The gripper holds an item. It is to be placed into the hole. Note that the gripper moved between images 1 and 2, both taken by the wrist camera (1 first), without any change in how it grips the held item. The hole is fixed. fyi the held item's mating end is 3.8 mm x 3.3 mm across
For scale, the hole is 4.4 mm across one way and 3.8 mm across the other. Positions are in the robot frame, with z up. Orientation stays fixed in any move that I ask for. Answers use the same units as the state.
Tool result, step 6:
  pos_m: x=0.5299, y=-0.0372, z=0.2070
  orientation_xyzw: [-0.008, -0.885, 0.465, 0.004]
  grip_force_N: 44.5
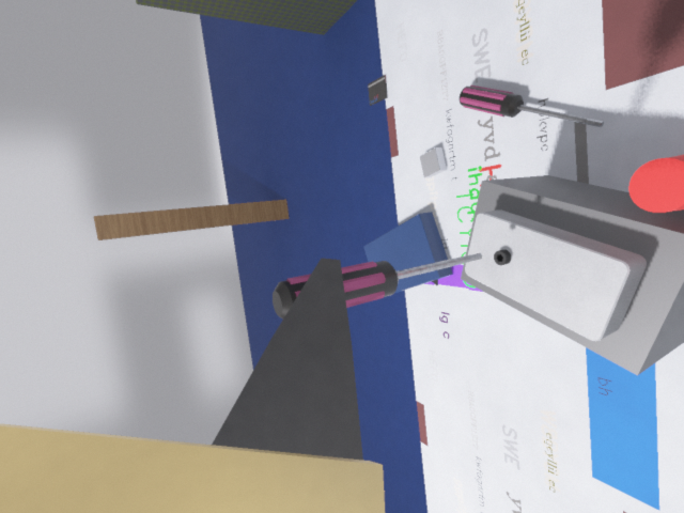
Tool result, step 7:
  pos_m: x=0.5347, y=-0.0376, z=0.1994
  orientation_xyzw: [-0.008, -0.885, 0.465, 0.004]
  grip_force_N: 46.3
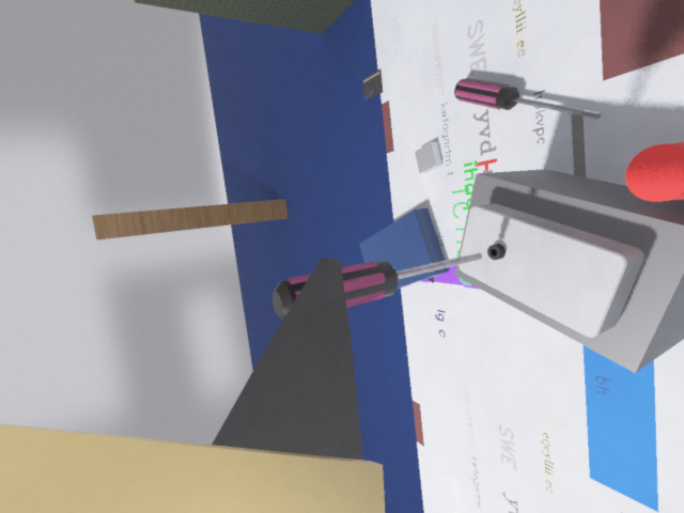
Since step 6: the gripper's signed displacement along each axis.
x=0.0048, y=-0.0004, z=-0.0076

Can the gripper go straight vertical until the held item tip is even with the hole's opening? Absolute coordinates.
x=0.5347, y=-0.0376, z=0.1893
